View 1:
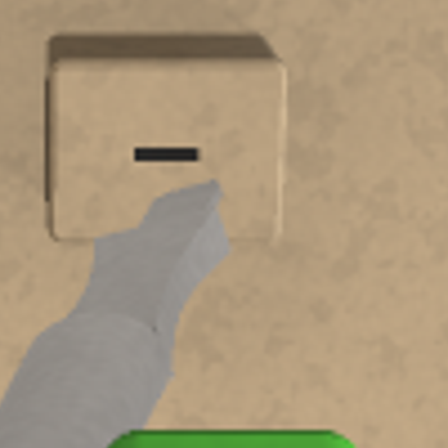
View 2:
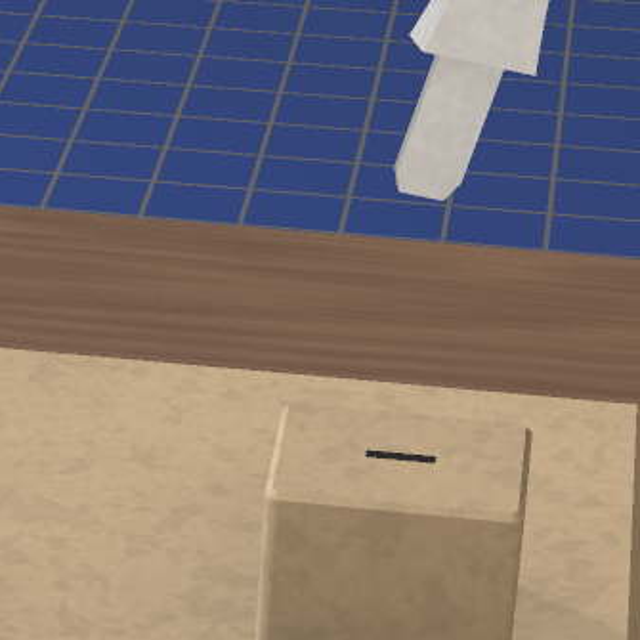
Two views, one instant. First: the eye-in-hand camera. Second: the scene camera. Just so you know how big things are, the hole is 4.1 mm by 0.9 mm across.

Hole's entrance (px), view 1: (167, 154)
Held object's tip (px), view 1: (192, 189)
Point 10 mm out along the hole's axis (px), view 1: (178, 189)
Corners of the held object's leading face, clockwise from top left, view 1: (168, 191), (213, 179), (215, 187), (170, 199)
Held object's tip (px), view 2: (420, 194)
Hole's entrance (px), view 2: (400, 456)
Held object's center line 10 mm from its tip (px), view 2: (481, 30)
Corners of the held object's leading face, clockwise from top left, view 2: (397, 188), (440, 197), (442, 200), (399, 192)
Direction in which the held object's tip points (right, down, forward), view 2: [-0.25, 0.86, 0.44]
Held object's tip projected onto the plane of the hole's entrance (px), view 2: (396, 470)
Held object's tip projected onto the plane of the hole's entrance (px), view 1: (169, 126)
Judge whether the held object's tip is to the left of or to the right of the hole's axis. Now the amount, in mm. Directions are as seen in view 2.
0 mm
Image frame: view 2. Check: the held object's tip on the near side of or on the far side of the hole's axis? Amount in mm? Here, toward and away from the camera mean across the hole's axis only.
Near side, 2 mm
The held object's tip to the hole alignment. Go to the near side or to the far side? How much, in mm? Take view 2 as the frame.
Far side, 2 mm
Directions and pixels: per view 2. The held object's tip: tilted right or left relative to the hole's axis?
Left
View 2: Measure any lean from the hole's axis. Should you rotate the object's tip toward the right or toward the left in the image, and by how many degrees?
Toward the right, 15°
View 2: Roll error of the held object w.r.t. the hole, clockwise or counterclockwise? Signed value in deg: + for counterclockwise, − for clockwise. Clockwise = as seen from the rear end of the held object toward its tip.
20
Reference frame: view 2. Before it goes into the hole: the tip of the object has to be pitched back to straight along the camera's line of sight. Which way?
Away from the lens
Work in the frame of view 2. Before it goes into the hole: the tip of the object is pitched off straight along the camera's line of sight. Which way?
Toward the lens
